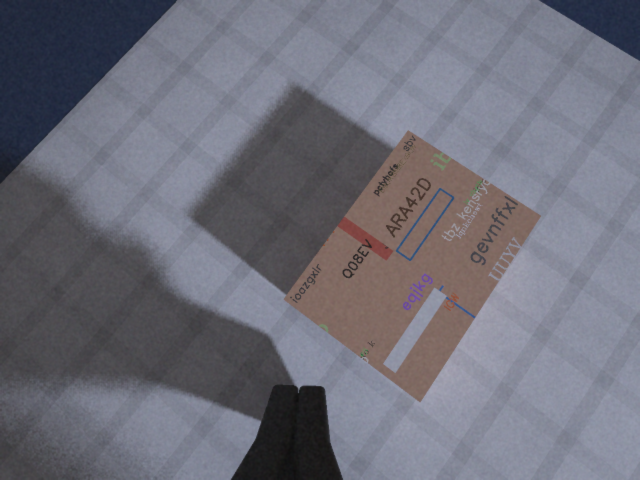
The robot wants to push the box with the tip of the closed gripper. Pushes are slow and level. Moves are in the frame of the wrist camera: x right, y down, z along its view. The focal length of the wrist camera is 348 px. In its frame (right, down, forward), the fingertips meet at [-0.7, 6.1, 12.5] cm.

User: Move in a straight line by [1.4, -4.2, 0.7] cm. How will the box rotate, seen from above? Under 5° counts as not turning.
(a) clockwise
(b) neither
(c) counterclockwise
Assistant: a

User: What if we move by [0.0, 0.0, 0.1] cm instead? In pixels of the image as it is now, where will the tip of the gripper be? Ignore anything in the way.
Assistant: [299, 410]
